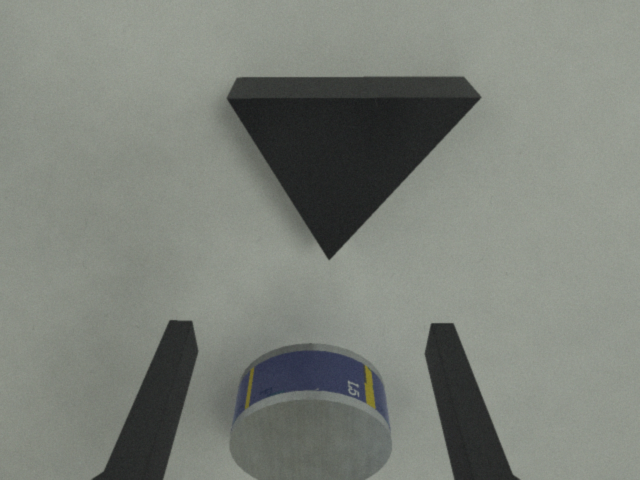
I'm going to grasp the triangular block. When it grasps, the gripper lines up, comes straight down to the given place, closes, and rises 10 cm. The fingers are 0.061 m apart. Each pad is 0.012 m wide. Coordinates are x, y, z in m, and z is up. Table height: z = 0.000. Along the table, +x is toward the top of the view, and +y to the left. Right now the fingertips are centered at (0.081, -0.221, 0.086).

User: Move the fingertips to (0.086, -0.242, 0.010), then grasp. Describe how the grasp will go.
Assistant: A finger hits the triangular block on the way in.

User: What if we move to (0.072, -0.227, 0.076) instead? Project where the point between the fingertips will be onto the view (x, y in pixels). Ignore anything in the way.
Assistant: (333, 331)
